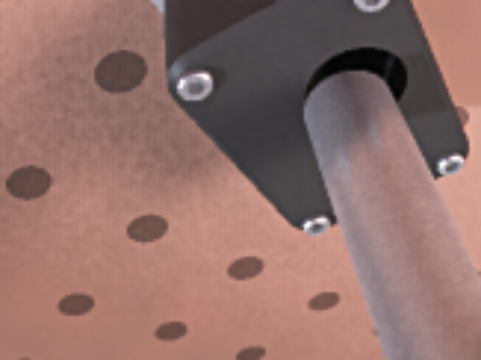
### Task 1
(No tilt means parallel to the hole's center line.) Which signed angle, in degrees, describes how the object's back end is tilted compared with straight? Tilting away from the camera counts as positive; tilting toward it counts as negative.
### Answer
-7°
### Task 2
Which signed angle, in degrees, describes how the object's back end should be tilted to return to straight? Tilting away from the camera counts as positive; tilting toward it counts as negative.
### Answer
+7°
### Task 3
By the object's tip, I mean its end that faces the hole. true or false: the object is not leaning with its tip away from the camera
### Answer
false
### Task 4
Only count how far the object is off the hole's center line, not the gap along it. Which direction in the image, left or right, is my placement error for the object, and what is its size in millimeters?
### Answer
Left, 3 mm
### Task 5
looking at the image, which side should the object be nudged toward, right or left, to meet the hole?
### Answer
right
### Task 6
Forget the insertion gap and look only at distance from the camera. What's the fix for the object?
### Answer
Move it toward the camera.
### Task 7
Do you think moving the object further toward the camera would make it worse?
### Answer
No
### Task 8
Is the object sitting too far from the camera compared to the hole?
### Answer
Yes
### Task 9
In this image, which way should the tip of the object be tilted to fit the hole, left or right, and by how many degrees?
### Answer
Right, 2 degrees
